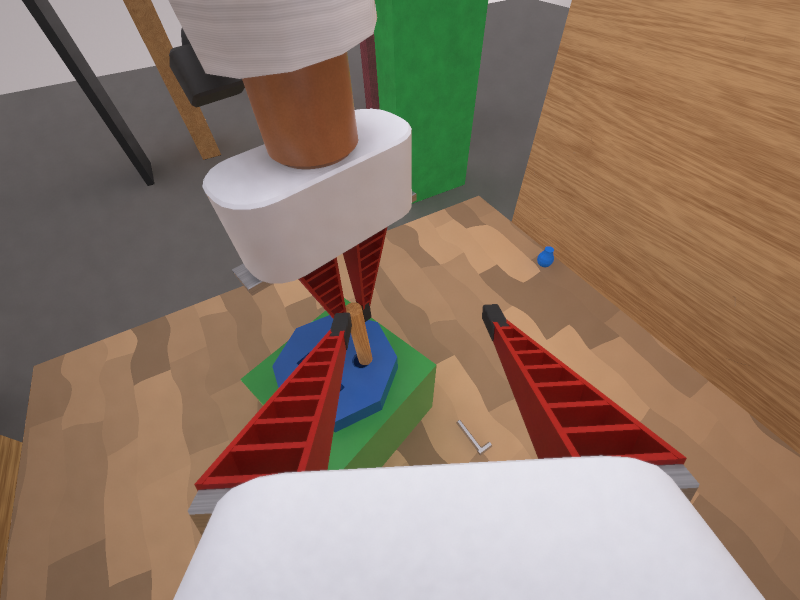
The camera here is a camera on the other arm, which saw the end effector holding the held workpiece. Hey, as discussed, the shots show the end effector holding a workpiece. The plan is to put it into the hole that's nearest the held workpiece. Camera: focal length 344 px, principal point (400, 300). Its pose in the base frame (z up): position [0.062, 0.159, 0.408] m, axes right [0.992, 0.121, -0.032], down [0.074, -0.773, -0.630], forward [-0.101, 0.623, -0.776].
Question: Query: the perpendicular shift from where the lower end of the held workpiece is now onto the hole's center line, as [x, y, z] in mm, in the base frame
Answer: [-3.7, -1.7, 0.0]

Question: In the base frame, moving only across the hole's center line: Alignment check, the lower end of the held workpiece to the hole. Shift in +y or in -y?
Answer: -y

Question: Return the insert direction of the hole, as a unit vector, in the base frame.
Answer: [0.00, 0.00, -1.00]

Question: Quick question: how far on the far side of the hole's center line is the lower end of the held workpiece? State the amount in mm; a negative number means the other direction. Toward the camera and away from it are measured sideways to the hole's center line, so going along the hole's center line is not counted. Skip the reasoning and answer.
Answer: 0.1

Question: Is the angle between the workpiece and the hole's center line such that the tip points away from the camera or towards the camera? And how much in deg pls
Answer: away, 2°

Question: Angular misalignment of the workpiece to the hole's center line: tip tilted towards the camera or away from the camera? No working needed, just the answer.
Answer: away

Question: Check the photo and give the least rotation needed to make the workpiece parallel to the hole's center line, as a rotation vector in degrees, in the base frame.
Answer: [-2, 0, 0]
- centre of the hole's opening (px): (361, 360)
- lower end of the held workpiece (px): (365, 358)
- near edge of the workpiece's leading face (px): (366, 364)
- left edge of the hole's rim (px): (353, 362)
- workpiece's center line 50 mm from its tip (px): (358, 330)
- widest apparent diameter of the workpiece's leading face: 14 px
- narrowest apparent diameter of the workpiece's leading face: 12 px
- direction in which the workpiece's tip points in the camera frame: [0.04, 0.60, 0.80]
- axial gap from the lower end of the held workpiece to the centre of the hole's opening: 0.4 mm
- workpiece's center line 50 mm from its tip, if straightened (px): (358, 328)
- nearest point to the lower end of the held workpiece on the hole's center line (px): (361, 360)
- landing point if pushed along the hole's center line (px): (365, 359)
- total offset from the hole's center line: 4.1 mm
